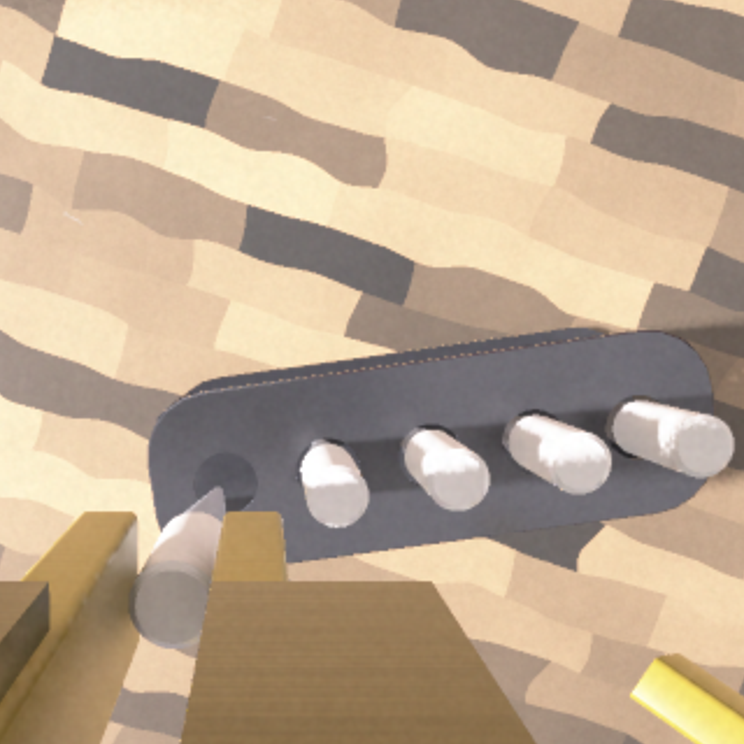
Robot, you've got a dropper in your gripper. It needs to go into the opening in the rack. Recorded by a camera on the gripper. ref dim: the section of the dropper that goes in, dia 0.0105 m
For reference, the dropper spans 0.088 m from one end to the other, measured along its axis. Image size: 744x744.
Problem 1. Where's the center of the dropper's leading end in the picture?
[217, 491]
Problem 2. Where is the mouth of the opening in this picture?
[225, 484]
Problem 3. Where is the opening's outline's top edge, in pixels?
[225, 452]
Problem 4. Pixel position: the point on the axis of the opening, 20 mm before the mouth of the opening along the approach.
[221, 499]
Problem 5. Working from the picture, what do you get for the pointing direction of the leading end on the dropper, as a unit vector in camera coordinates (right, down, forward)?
[0.02, -0.14, 0.99]
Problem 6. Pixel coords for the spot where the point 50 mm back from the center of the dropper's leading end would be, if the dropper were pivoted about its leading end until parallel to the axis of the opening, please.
[201, 542]
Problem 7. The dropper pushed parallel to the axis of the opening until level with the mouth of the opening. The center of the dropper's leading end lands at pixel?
[220, 484]
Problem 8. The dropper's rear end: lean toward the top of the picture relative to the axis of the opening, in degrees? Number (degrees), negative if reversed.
0
